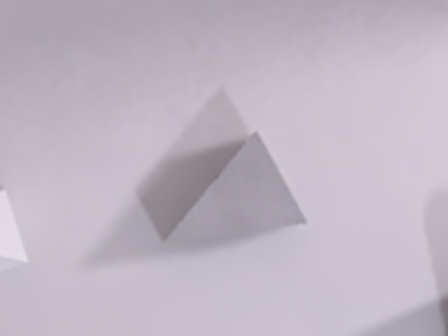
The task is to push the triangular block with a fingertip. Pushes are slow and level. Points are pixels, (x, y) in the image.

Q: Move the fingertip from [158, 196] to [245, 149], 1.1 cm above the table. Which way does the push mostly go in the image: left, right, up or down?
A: right

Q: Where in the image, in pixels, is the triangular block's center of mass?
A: [240, 199]

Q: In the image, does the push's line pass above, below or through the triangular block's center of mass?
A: Above it

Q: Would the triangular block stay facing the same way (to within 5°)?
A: No
